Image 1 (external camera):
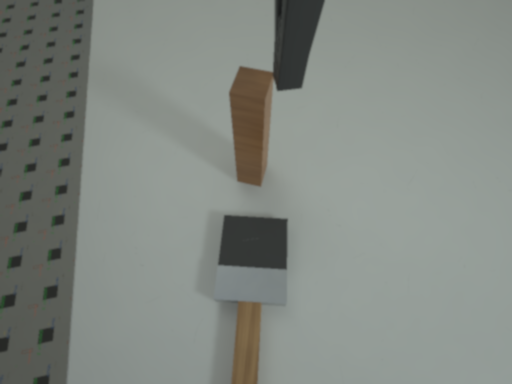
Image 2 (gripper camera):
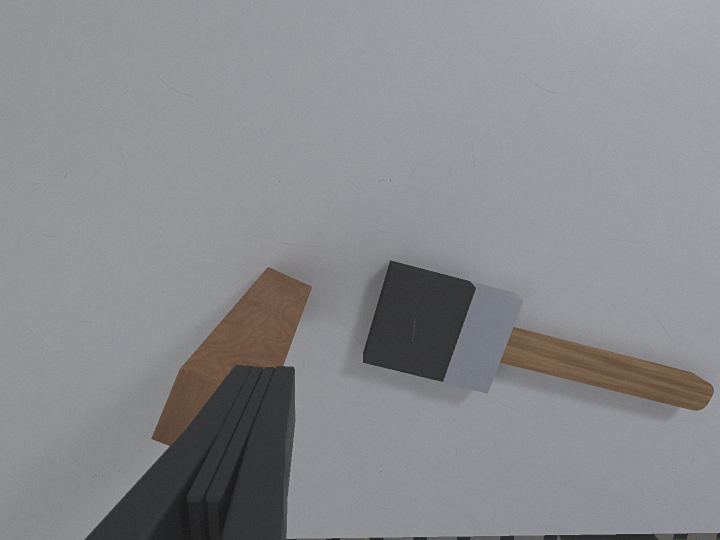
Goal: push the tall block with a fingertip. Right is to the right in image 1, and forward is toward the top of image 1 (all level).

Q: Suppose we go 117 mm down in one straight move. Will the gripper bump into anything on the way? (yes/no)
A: yes
